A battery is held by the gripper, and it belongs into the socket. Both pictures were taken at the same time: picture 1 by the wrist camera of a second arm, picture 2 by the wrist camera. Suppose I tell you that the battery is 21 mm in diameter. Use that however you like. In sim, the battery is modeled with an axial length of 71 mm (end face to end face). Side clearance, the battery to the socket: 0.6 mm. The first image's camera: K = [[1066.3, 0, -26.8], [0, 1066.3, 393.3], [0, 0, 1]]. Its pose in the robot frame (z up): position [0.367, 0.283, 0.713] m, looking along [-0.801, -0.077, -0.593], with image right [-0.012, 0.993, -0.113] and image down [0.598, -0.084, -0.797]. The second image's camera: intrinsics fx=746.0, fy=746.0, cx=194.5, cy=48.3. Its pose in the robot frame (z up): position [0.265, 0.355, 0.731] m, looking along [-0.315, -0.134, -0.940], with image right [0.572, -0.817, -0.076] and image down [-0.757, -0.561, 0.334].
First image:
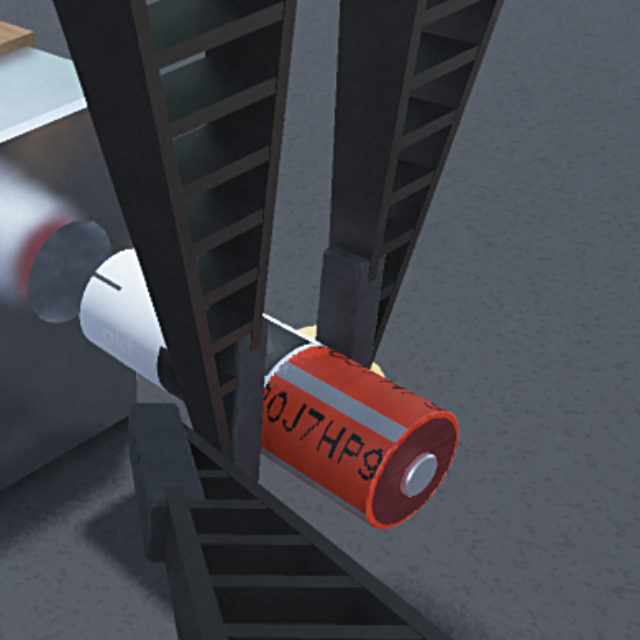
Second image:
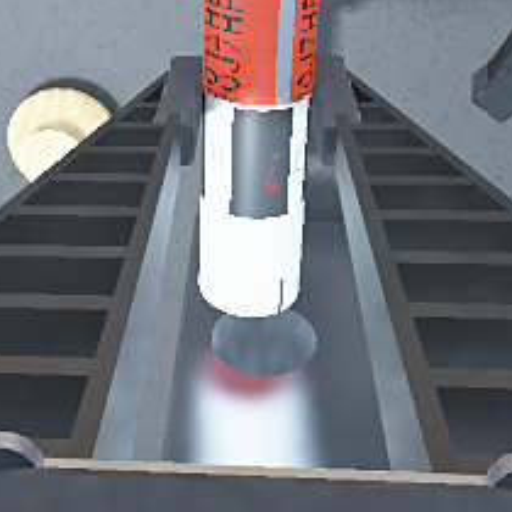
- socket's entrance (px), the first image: (70, 272)
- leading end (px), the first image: (120, 297)
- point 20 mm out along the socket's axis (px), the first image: (138, 308)
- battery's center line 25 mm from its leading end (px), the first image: (208, 350)
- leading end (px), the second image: (248, 285)
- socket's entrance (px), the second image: (263, 337)
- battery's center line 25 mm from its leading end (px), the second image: (253, 180)
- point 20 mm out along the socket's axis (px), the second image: (263, 257)
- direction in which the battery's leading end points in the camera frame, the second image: [-0.01, 0.94, 0.34]
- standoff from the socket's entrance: 0.0113 m
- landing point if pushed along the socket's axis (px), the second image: (249, 328)
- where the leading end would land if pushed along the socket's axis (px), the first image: (82, 277)

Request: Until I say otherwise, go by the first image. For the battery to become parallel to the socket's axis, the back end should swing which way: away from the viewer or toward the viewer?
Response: away

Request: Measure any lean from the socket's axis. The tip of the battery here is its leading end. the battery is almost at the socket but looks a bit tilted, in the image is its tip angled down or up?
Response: its tip is angled up.

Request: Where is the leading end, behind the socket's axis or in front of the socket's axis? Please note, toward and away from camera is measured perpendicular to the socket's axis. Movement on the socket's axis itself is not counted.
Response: behind
